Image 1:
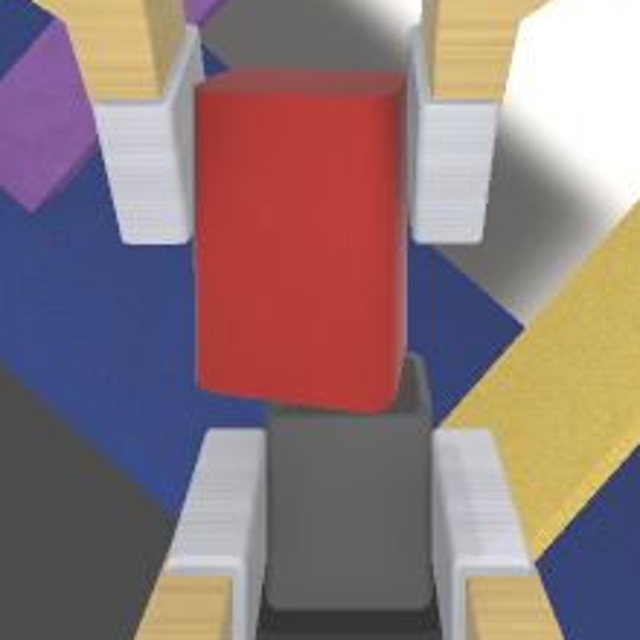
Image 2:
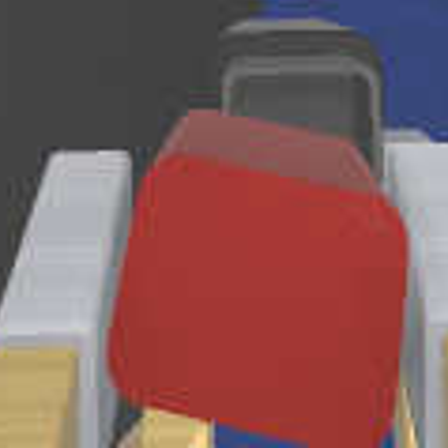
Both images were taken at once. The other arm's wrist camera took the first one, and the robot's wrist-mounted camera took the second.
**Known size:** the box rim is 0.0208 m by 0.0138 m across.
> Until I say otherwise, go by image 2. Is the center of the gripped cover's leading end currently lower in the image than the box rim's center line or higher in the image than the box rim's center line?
lower

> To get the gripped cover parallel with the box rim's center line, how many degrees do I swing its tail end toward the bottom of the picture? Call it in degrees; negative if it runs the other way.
0

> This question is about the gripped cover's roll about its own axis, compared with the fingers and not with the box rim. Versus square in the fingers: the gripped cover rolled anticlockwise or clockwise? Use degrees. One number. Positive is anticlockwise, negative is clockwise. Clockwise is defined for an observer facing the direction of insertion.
-11

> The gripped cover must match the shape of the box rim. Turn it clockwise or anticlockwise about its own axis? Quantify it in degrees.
anticlockwise, 11 degrees

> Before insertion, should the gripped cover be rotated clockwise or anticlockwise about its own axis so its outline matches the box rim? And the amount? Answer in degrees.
anticlockwise, 11 degrees

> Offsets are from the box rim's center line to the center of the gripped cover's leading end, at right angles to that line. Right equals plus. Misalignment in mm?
-5.3 mm
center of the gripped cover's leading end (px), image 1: (305, 359)
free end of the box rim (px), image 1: (349, 382)
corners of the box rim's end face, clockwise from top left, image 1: (276, 351), (421, 351), (434, 417), (264, 417)
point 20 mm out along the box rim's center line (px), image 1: (349, 232)
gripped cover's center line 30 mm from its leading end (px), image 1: (304, 115)
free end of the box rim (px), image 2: (301, 128)
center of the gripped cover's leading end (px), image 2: (260, 206)
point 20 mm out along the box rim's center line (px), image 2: (309, 152)
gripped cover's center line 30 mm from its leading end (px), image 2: (261, 280)
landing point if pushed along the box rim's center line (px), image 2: (260, 194)
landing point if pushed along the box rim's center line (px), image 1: (305, 416)
